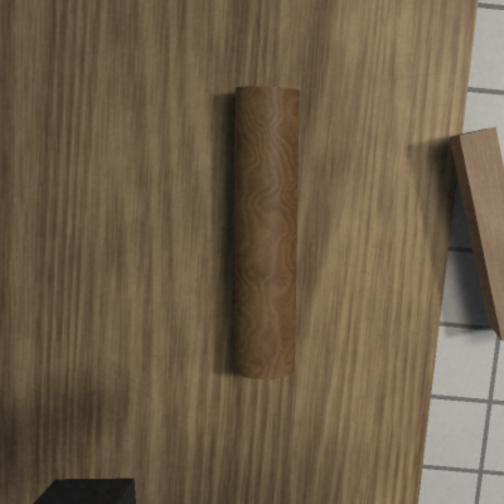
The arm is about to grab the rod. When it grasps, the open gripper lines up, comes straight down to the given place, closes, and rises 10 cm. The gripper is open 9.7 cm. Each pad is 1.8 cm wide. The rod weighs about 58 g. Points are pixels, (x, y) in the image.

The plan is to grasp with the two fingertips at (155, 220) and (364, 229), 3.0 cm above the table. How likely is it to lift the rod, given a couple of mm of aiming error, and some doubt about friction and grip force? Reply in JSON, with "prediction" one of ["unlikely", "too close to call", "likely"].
{"prediction": "unlikely"}
